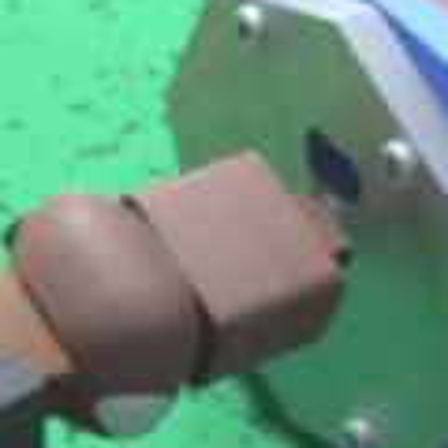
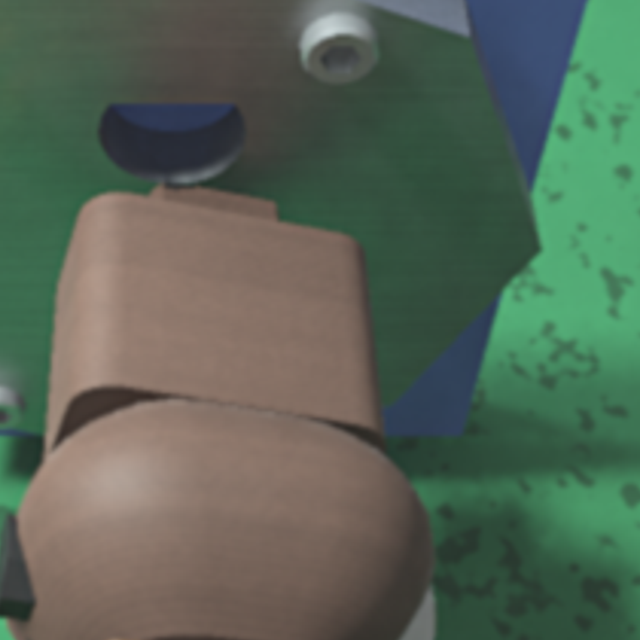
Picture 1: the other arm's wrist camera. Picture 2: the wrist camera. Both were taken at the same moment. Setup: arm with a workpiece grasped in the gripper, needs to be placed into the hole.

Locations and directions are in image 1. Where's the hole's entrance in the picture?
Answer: (333, 167)
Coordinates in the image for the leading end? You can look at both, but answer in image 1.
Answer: (325, 231)
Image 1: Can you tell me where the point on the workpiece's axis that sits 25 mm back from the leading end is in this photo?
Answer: (184, 284)
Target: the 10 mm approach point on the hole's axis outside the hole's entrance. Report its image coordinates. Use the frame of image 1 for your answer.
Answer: (277, 190)
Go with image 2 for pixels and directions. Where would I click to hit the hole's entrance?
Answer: (172, 133)
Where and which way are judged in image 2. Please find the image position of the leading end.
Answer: (208, 217)
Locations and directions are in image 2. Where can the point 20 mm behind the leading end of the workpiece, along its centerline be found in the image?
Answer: (210, 380)
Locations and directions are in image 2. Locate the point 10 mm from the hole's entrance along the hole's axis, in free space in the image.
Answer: (171, 215)
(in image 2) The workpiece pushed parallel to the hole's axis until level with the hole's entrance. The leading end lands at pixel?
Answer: (208, 193)
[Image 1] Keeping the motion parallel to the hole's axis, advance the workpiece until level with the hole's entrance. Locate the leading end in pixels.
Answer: (342, 223)
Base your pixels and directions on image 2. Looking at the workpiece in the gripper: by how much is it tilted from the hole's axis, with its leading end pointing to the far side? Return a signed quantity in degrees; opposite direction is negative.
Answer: 3.9
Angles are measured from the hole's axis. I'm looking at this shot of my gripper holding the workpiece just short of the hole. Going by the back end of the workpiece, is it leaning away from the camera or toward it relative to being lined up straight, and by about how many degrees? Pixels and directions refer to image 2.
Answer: Toward the camera, 3.9°
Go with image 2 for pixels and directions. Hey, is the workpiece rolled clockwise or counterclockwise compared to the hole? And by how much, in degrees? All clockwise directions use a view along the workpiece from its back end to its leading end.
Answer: 14.8° clockwise
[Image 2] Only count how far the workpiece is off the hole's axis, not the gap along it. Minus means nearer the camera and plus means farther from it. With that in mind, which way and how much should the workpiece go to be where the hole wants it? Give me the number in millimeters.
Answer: -8 mm
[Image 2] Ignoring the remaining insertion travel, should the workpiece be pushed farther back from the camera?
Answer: No.
